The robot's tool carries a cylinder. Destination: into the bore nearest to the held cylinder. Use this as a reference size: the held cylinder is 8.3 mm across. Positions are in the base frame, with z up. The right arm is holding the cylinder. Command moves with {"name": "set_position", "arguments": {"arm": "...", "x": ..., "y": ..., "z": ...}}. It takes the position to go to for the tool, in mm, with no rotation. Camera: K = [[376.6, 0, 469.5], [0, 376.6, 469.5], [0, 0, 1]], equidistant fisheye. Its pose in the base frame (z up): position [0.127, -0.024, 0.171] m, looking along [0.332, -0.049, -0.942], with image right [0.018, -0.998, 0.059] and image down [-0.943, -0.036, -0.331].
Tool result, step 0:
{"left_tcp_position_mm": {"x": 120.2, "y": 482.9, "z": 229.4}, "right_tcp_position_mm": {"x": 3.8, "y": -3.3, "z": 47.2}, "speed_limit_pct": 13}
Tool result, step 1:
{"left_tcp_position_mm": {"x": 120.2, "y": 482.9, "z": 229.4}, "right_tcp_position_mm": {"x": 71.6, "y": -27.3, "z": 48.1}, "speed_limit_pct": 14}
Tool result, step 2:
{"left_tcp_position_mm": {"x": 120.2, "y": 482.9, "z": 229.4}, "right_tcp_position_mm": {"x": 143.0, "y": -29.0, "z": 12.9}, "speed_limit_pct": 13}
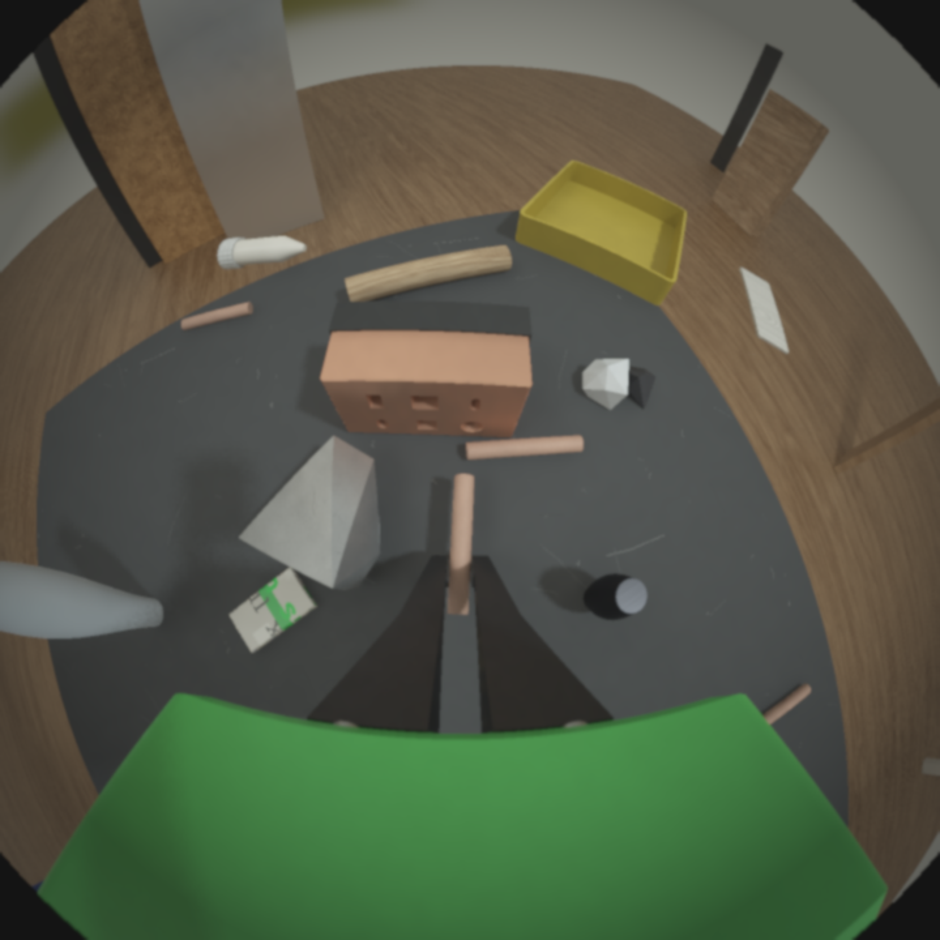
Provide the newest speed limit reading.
13%
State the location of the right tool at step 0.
{"x": 3.8, "y": -3.3, "z": 47.2}
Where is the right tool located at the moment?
{"x": 143.0, "y": -29.0, "z": 12.9}
